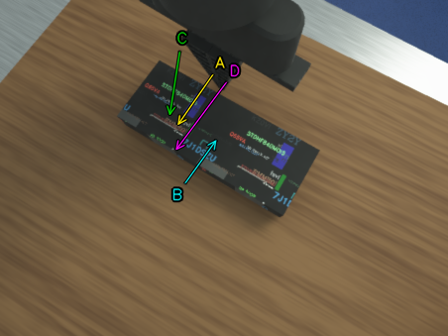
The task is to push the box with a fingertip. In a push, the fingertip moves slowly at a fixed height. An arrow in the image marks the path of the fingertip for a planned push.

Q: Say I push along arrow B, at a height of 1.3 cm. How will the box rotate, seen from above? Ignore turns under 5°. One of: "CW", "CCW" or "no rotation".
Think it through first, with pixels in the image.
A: The push goes from (185, 183) to (215, 140).
In the image, it goes mostly up.
The center of mass is at (218, 137).
The push's line passes through the center of mass.
Pushing up, through the center of mass, slides it with almost no turn.
Answer: no rotation
